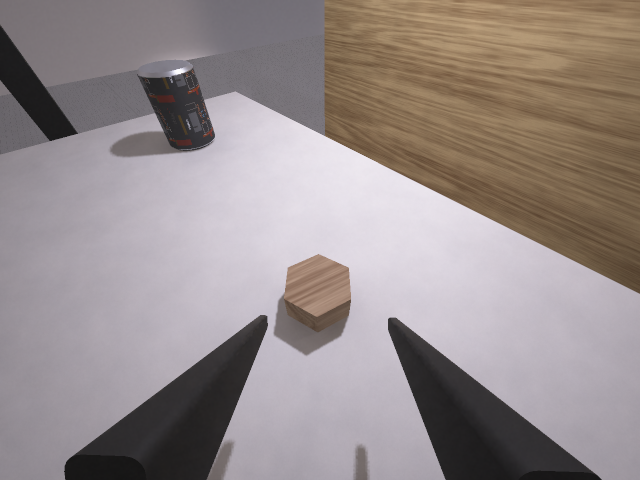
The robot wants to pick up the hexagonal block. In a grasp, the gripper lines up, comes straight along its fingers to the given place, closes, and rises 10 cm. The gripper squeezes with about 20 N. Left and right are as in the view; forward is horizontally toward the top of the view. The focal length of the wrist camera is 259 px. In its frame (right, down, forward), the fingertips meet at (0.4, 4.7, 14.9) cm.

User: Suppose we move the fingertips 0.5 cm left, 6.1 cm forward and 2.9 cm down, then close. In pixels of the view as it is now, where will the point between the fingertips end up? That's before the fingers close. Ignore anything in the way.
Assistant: (320, 267)

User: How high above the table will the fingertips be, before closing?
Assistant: 3.6 cm

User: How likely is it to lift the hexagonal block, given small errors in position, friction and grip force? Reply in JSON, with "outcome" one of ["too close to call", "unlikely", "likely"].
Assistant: {"outcome": "unlikely"}
